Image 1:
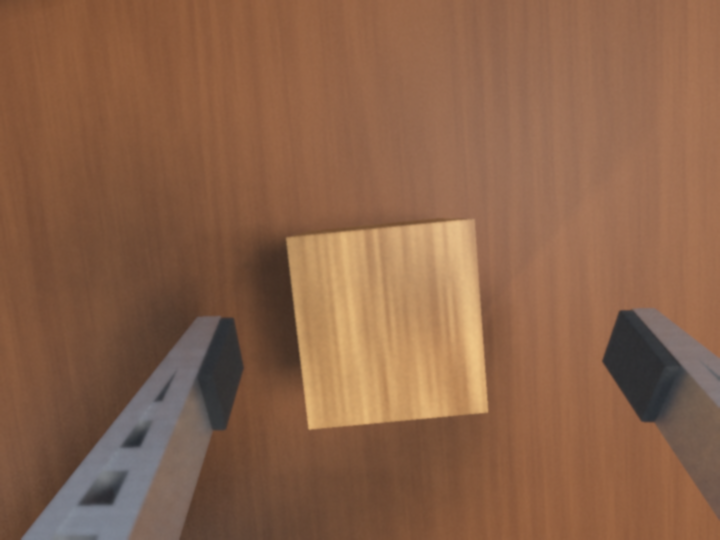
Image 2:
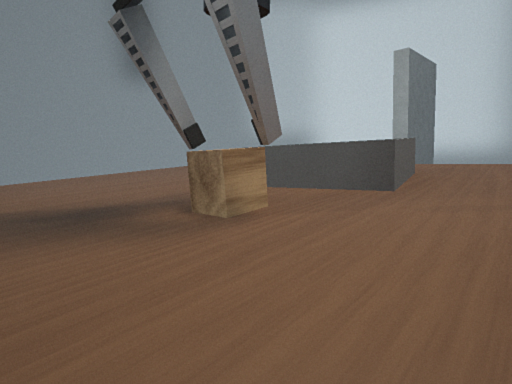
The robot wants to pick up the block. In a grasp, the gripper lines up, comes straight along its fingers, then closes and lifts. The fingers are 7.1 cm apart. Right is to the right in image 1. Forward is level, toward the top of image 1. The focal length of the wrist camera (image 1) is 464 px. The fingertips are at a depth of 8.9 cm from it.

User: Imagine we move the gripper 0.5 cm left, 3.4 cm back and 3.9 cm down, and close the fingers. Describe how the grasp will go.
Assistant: The fingers miss it, and close on air.

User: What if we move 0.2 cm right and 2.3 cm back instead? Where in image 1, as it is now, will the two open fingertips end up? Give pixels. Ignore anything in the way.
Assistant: (252, 455) and (611, 448)
